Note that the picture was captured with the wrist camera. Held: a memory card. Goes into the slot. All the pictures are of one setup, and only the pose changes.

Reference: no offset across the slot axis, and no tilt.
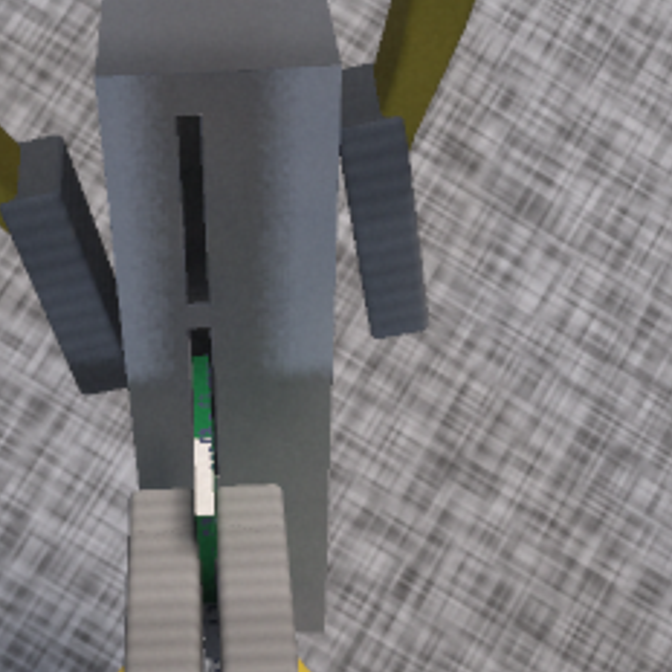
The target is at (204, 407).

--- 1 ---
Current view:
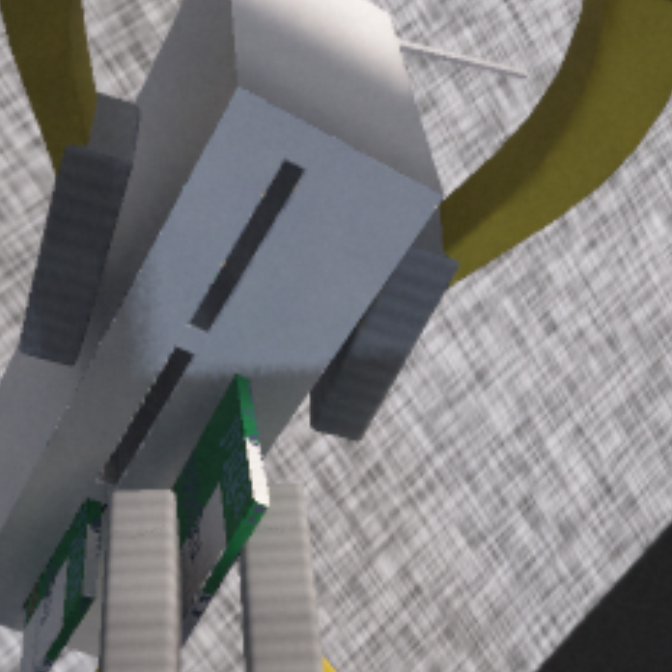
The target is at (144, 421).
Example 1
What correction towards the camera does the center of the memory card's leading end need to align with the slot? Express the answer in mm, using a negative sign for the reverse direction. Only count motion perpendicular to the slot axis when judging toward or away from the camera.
+3.1

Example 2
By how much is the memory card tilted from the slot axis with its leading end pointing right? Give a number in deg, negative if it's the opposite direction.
-2

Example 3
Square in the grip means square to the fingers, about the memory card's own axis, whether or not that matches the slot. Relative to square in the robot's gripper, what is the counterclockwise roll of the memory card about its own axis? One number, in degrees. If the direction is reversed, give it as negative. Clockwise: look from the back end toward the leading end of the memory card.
-29

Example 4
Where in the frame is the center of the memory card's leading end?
(202, 447)

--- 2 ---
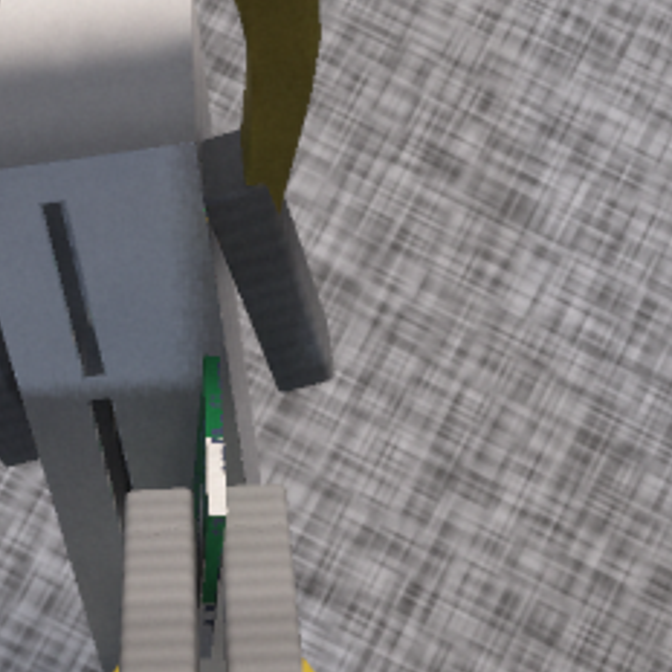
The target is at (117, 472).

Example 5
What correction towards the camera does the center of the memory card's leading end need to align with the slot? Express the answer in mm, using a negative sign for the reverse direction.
-8.7

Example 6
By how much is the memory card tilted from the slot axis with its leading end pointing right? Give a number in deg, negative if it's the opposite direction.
0

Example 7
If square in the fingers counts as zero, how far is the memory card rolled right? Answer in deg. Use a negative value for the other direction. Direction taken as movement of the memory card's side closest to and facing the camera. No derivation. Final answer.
+7

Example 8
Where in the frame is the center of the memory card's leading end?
(204, 430)

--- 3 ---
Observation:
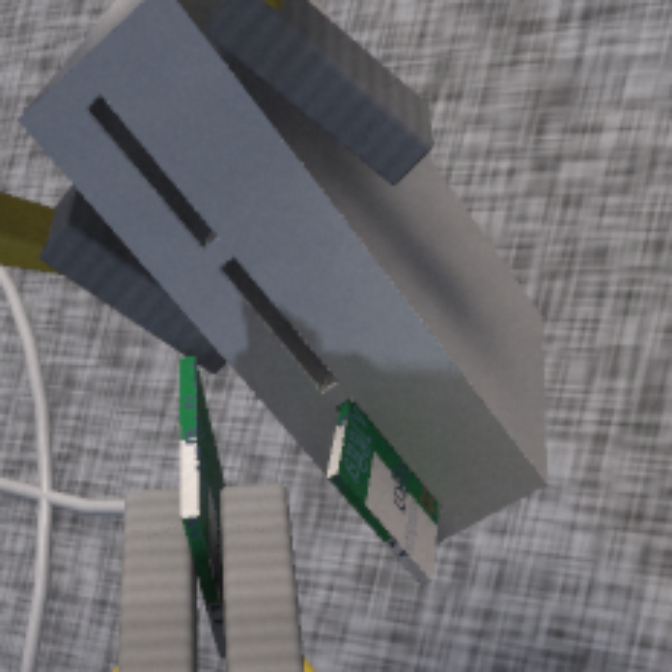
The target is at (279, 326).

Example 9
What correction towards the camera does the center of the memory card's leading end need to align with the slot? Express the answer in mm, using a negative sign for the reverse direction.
+4.0

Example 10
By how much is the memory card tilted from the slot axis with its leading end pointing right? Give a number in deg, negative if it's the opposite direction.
-12

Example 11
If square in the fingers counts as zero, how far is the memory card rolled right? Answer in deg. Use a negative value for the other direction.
-8

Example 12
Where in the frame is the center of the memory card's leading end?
(205, 430)

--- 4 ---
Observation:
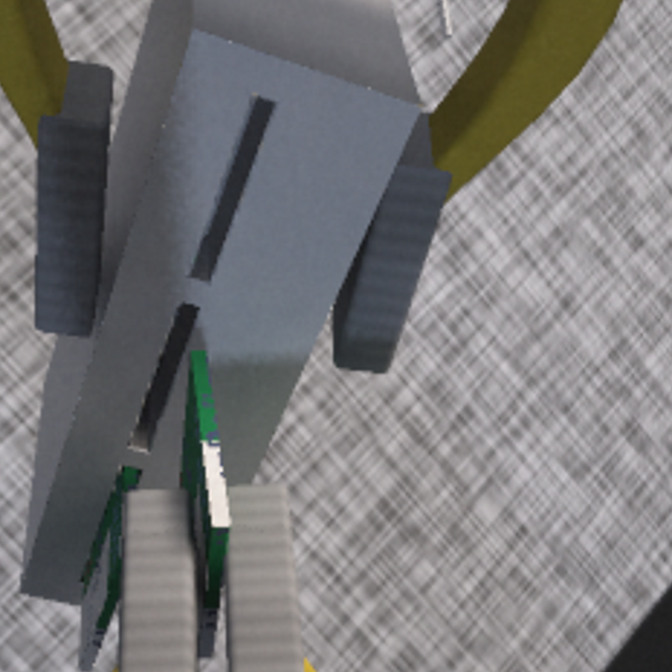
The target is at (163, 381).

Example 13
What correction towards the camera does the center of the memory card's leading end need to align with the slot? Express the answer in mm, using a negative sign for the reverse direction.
+2.0

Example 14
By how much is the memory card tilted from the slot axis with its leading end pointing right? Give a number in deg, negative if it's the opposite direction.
-4

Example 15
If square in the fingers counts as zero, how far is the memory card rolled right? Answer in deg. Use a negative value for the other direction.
+7

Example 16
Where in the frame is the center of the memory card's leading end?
(192, 421)

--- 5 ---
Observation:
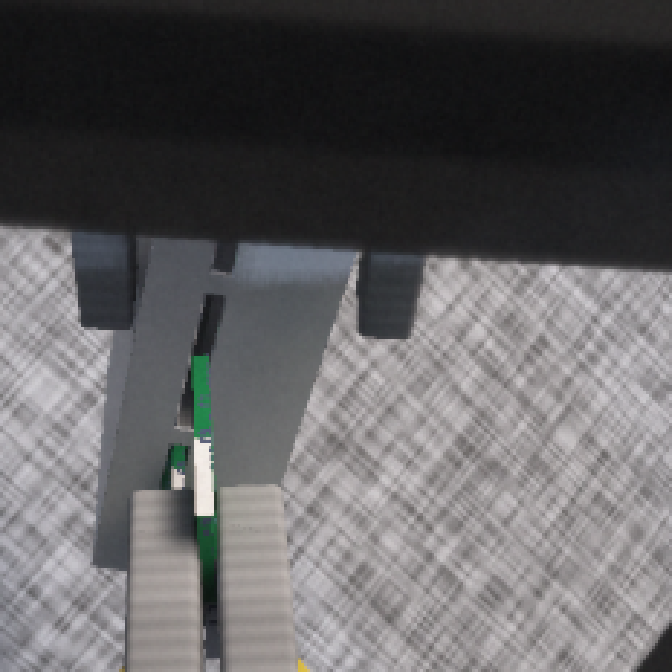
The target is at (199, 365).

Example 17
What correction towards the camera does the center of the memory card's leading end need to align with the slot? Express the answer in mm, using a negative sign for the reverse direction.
-4.8

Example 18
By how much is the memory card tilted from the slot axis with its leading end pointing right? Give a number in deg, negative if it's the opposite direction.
-1

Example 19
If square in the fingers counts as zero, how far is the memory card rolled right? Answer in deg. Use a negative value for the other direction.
0

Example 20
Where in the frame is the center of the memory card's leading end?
(205, 430)

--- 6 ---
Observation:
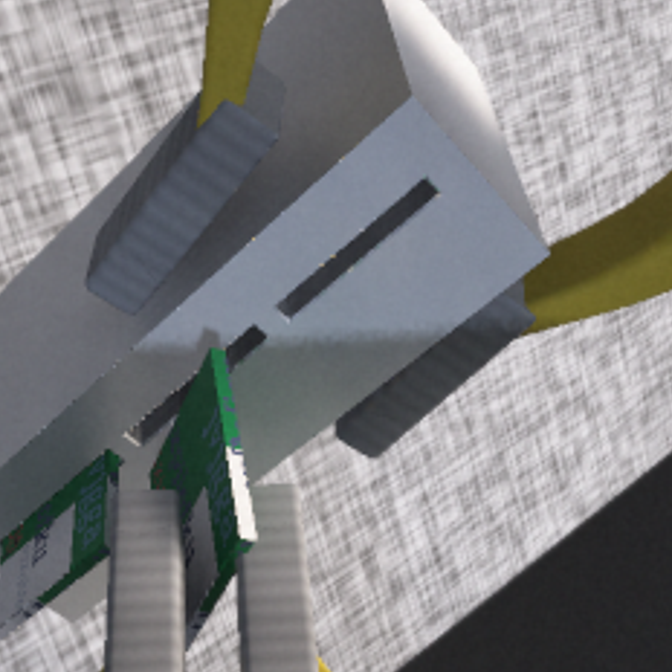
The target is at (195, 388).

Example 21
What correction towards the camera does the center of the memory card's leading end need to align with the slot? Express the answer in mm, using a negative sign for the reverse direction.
+1.2

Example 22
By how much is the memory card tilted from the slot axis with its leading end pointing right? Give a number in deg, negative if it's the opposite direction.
-5

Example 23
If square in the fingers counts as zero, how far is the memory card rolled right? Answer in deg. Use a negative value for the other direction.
+24

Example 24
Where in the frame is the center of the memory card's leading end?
(185, 413)

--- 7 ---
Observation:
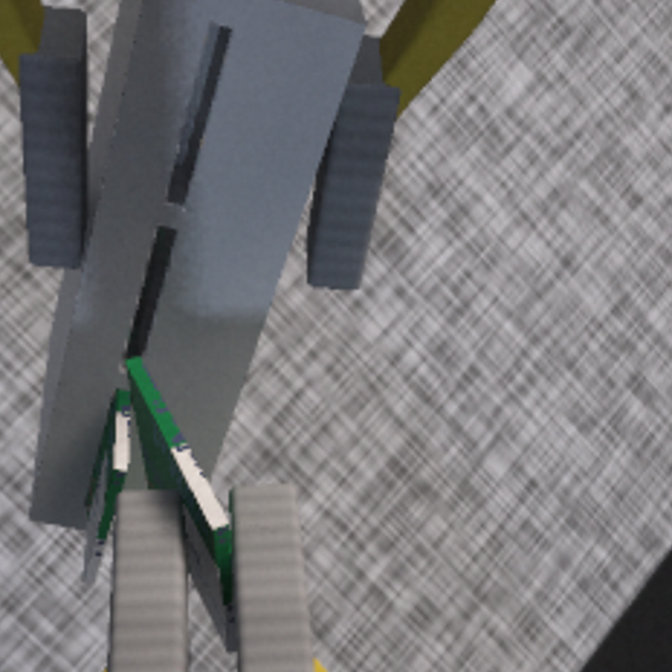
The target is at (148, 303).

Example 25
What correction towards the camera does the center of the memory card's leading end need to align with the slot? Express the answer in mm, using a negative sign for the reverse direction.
+2.1

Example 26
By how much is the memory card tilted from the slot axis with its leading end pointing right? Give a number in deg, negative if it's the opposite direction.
-19

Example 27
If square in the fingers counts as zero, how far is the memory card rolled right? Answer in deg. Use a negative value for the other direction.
-3

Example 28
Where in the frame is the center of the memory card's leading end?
(144, 427)
